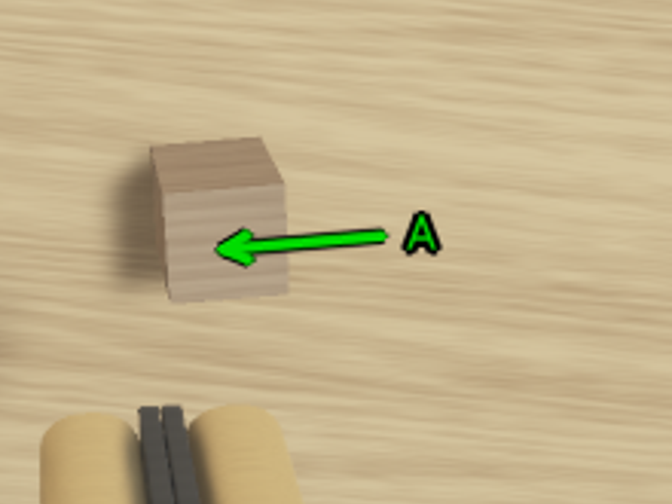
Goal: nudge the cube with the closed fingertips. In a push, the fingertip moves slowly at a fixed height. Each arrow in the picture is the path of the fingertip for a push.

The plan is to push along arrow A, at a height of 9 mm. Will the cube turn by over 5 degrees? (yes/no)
yes
